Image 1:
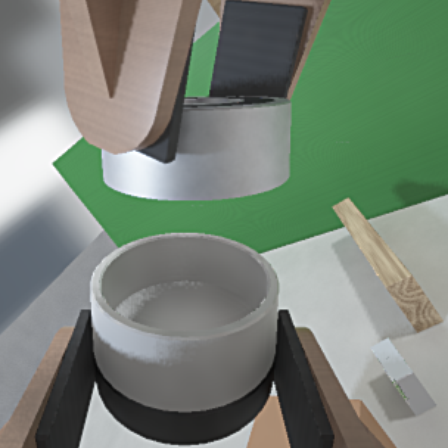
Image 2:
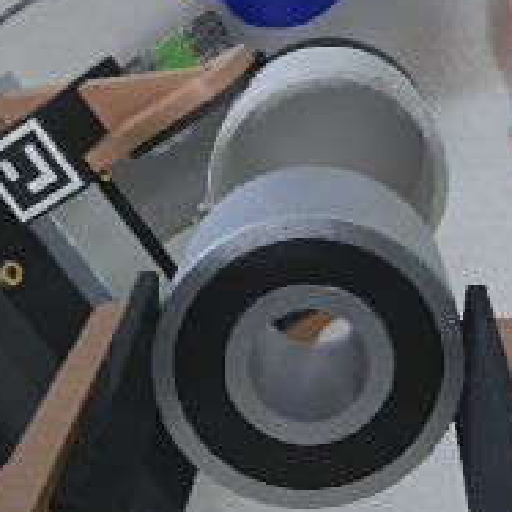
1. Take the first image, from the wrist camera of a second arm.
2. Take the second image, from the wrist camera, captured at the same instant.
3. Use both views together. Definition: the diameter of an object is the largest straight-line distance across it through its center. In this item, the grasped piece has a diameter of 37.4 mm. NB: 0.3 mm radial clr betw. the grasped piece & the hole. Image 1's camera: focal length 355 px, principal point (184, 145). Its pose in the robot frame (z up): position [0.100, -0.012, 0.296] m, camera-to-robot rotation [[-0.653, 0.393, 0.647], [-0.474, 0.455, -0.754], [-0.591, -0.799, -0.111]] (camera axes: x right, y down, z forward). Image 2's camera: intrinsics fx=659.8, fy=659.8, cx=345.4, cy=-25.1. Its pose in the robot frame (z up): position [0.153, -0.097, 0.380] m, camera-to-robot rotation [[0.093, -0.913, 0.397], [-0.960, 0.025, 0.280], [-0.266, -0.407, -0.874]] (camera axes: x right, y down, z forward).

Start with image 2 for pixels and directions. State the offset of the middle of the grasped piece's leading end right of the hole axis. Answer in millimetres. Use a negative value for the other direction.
-2
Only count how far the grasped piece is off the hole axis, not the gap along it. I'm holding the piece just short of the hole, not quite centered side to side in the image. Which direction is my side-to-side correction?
Rightward.
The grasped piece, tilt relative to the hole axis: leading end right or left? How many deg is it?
0 degrees
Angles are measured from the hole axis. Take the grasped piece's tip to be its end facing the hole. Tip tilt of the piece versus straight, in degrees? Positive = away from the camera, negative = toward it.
+2°
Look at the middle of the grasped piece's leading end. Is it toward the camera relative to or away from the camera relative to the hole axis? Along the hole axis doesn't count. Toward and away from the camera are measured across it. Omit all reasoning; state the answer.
away
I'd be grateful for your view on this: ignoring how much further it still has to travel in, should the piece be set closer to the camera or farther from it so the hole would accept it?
closer
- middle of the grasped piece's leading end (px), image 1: (195, 170)
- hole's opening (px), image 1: (184, 271)
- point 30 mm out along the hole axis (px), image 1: (184, 145)
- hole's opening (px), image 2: (329, 184)
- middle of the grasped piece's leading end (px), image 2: (312, 295)
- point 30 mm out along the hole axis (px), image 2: (328, 286)
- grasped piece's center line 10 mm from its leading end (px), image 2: (310, 342)
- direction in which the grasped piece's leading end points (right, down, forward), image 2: [-0.02, -0.10, 0.99]
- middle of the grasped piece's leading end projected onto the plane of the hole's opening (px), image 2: (316, 206)
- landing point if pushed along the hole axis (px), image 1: (194, 282)
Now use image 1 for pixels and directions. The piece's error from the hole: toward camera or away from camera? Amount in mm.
Toward camera, 4 mm.
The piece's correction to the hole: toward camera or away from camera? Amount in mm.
Away from camera, 4 mm.
